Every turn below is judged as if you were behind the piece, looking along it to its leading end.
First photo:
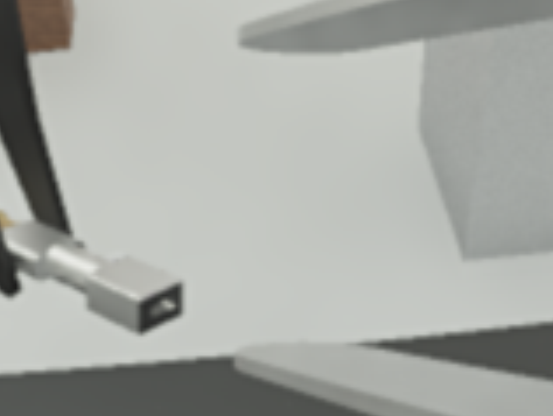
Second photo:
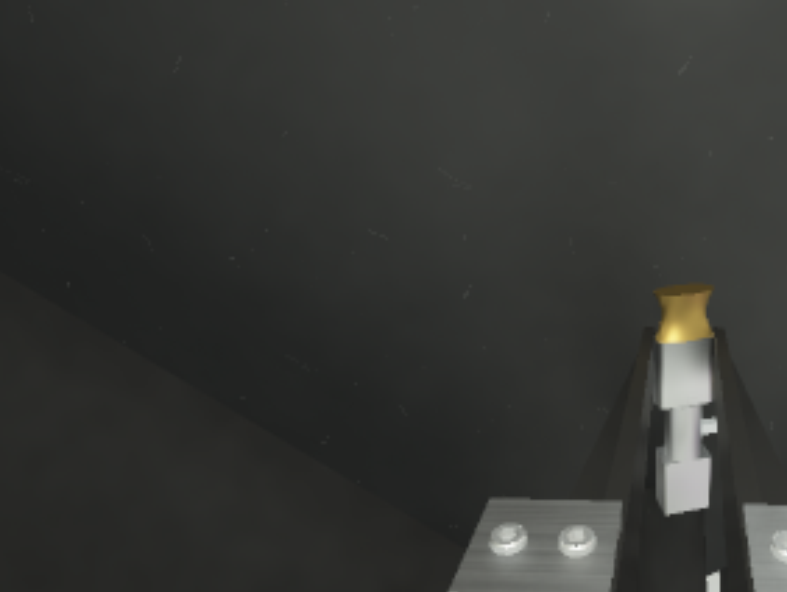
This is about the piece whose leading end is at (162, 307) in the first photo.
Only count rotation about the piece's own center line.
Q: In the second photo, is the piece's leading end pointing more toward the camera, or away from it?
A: Away
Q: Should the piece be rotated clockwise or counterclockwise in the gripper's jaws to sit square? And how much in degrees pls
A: Clockwise, 18 deg
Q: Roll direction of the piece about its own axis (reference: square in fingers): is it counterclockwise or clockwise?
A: Counterclockwise
